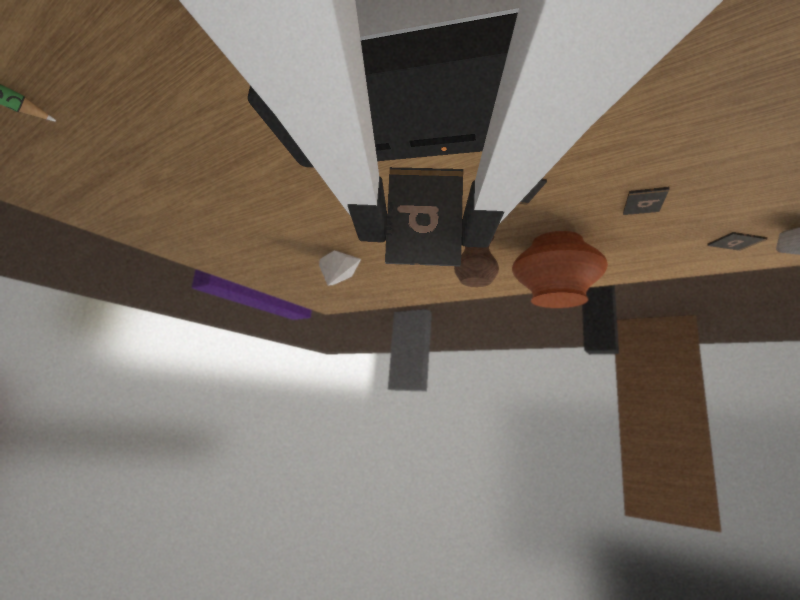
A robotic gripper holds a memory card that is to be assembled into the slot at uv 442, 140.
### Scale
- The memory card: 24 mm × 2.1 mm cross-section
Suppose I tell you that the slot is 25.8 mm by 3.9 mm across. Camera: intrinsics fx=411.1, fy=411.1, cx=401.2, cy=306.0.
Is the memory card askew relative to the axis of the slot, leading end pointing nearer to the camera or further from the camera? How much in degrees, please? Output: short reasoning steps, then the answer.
Leading end at (426, 169)
30 mm back along its center line: (422, 258)
If it were straight, that would be at (420, 254)
The difference has a component of 4.9 px further from the camera
At about 1.23 px/mm, that's 4.9 / 1.23 = 4.0 mm
Its tail end leans asin(4.0 / 30) = 8° that way, so its leading end points nearer to the camera
So: Nearer, 8°

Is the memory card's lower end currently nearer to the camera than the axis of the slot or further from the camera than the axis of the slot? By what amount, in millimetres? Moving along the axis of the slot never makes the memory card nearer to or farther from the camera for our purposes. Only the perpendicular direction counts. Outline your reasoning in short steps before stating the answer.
Leading end at (426, 169), slot at (442, 140)
Gap along the axis ≈ 26.6 mm
Pushed straight in, it lands at (430, 101)
Its miss has a component of 38.1 px nearer to the camera
Scale that way ≈ 1.9 px/mm
Offset = 38.1 / 1.9 = 20.1 mm
So: Nearer, 20.1 mm

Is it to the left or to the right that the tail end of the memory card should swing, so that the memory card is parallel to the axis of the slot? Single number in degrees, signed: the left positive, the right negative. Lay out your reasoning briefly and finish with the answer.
Leading end at (426, 169)
30 mm back along its center line: (422, 258)
If it were straight, that would be at (420, 254)
The difference has a component of 2.6 px to the right
At about 3.19 px/mm, that's 2.6 / 3.19 = 0.8 mm
Its tail end leans asin(0.8 / 30) = 2° that way, so its leading end points to the left
So: 2

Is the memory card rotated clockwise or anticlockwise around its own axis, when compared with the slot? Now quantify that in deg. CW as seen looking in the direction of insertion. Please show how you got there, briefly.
Across its leading end, its midline runs from (389, 168) to (463, 170)
Matched to the slot, that would run from (391, 172) to (463, 166)
So it's rolled about 13° clockwise
So: Clockwise, 13°

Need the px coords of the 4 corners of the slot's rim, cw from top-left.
(408, 140), (475, 133), (475, 140), (411, 147)

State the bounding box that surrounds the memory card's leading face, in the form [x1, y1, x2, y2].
[389, 166, 463, 171]

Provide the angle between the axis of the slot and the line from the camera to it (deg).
52°

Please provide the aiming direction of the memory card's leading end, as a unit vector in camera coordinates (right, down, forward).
[0.04, -0.99, 0.14]

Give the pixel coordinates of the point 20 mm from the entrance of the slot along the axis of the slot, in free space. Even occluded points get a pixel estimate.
(439, 185)
